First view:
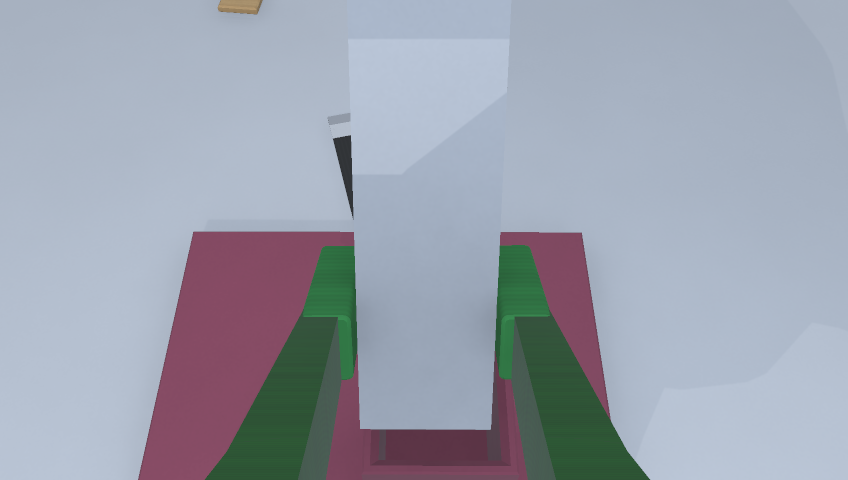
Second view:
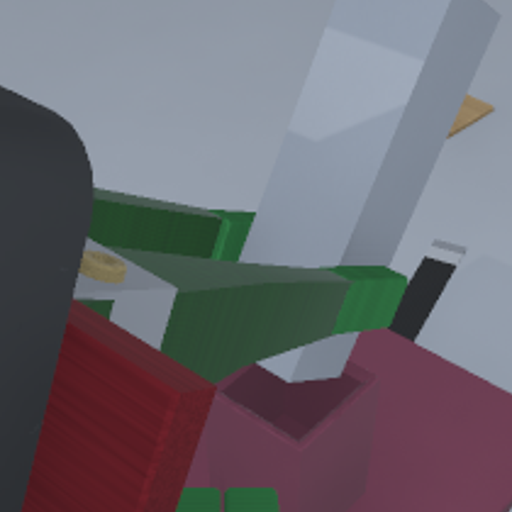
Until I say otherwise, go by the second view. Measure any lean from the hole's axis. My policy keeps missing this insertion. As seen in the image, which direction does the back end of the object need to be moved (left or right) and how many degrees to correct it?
Left, 21 degrees
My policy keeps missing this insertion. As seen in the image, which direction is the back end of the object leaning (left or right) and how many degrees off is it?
Right, 21 degrees
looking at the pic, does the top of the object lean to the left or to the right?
right
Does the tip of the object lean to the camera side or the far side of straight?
It leans to the camera side, by 28°.
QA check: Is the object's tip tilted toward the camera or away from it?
The tip is tilted 28° toward the camera.
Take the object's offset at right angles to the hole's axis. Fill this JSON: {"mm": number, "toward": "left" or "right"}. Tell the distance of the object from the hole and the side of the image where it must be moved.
{"mm": 3, "toward": "right"}
